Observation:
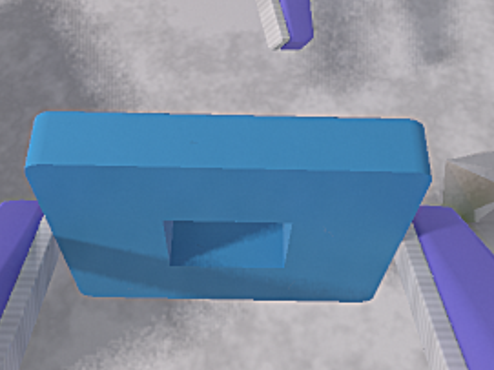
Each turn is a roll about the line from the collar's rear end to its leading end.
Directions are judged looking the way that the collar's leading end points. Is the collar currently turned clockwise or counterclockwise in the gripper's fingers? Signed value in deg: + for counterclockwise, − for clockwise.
0
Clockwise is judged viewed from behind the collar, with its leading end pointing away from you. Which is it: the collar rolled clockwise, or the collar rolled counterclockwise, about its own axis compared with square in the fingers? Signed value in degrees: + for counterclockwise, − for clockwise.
0
